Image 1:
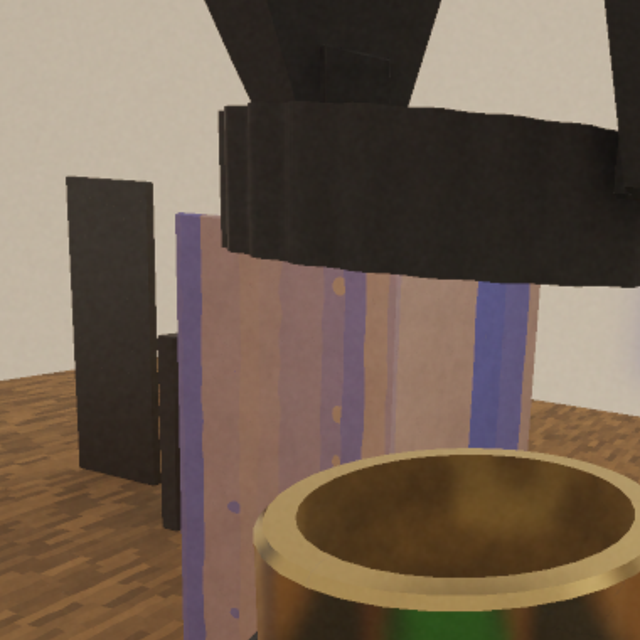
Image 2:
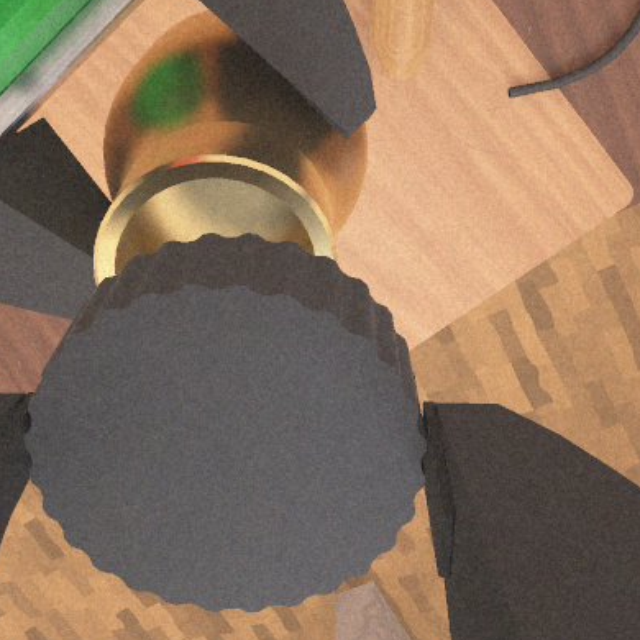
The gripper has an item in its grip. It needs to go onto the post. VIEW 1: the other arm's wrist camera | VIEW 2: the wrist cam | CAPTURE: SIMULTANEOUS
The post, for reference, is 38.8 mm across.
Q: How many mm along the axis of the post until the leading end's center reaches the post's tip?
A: 23.2 mm
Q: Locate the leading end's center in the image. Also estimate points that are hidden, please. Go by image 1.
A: [472, 258]
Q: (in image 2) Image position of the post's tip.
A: [216, 270]
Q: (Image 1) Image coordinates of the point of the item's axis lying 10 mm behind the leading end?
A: [478, 154]
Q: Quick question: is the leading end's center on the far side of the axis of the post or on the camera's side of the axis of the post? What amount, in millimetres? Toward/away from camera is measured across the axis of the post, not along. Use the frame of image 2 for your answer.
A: far side, 2.7 mm
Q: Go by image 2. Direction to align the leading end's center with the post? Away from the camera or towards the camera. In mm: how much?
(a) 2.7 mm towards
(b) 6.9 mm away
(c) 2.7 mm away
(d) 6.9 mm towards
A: a
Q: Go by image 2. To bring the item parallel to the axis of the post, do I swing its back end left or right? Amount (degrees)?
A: right, 4°
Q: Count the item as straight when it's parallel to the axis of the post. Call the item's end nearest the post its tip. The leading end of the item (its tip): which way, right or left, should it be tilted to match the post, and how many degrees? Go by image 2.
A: Left, 4°
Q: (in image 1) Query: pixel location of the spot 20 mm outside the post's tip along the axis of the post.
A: [473, 294]
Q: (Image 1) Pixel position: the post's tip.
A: [470, 502]
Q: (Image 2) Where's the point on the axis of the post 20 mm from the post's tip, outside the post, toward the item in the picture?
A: [201, 353]
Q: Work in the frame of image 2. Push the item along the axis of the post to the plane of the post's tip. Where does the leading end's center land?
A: [247, 289]
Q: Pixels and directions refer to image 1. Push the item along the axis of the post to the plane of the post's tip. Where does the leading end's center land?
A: [469, 482]
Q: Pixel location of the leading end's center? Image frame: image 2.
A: [237, 391]
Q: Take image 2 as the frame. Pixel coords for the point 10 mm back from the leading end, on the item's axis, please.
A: [226, 454]
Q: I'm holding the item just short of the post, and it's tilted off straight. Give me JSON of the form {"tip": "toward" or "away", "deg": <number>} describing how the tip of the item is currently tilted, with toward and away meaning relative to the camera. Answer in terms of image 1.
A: {"tip": "away", "deg": 3}
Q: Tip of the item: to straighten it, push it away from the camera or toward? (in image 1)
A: Toward
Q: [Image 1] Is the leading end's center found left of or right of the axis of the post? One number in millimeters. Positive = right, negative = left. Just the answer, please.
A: -0.1
